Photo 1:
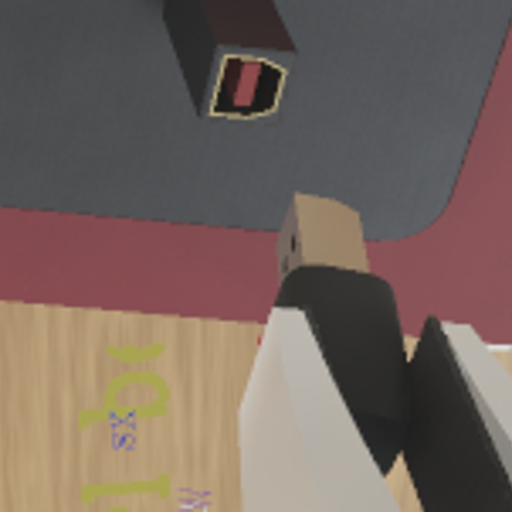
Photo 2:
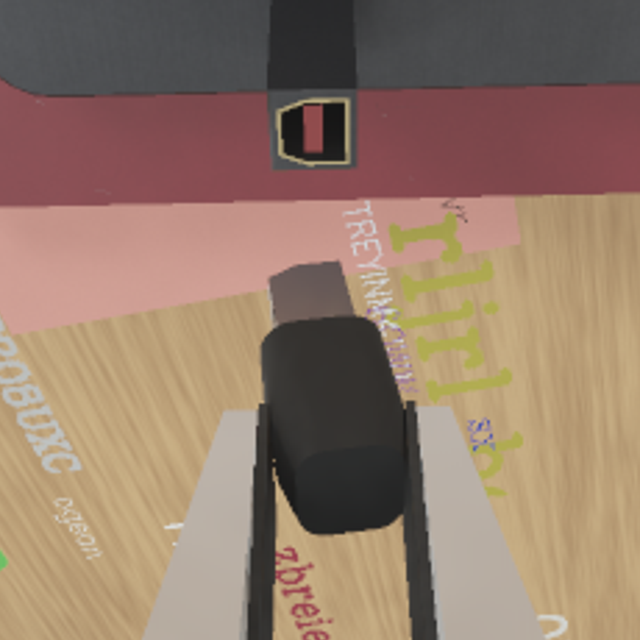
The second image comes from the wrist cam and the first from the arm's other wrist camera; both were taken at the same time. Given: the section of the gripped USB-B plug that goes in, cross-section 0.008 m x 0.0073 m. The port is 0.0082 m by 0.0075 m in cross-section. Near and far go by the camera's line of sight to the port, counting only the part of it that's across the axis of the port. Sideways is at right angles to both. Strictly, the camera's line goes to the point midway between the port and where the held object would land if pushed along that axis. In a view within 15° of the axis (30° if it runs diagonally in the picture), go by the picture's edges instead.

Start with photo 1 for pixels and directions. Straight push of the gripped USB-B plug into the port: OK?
No. Tilt the gripped USB-B plug's tail end 11° right and 2° toward the camera, pivoting on its tip. Shift the gripped USB-B plug 1 mm left. Then slide it straight in.
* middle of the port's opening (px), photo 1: (248, 87)
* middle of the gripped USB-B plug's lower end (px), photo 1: (318, 223)
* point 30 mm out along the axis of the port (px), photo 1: (311, 237)
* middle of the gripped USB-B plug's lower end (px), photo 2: (304, 296)
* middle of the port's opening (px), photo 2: (313, 132)
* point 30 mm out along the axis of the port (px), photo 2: (314, 300)
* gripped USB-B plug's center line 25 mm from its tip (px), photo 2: (342, 456)
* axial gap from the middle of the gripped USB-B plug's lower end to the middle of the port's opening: 28 mm
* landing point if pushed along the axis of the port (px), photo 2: (305, 138)
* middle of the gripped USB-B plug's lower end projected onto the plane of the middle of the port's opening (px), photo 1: (257, 83)

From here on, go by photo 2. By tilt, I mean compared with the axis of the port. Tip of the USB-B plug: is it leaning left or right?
Left.

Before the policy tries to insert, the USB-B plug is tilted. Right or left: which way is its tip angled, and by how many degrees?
Left, 8 degrees
